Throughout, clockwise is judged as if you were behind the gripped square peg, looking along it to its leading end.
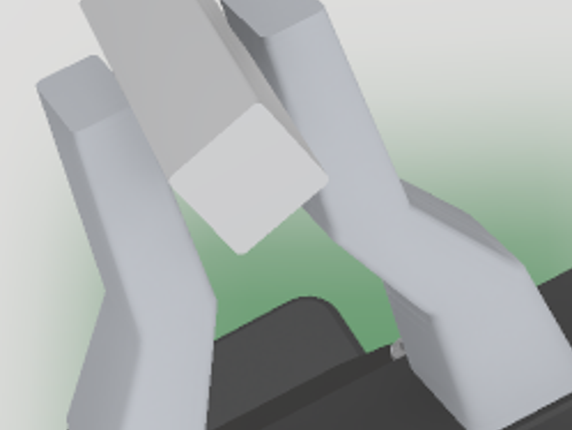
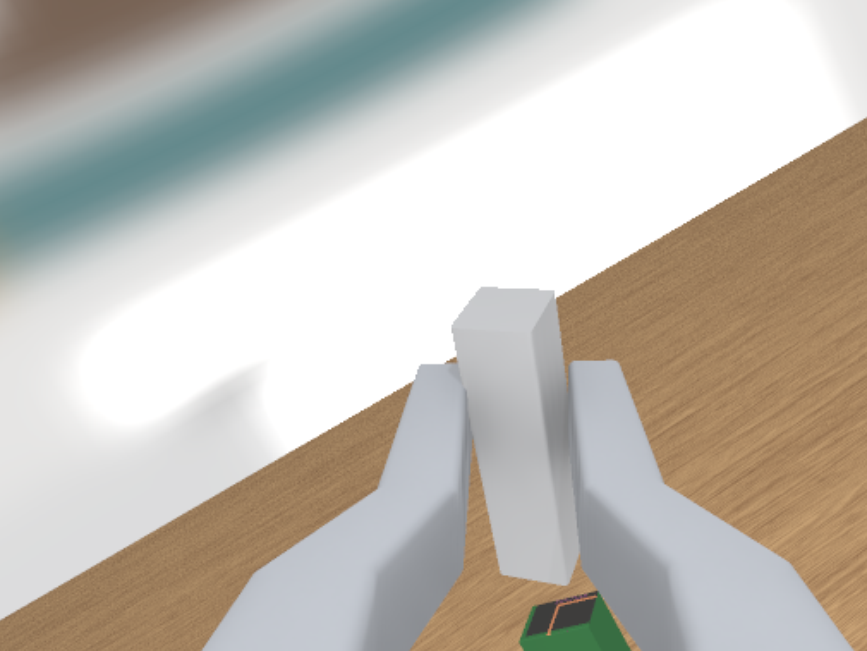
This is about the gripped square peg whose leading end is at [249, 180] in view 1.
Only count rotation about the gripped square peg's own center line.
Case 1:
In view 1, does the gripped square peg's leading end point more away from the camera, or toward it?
Toward
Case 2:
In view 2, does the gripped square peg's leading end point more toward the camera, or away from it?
Away
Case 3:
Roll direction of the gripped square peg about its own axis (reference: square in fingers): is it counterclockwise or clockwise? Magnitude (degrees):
20 deg clockwise
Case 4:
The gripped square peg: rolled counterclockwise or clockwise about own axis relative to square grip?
Clockwise
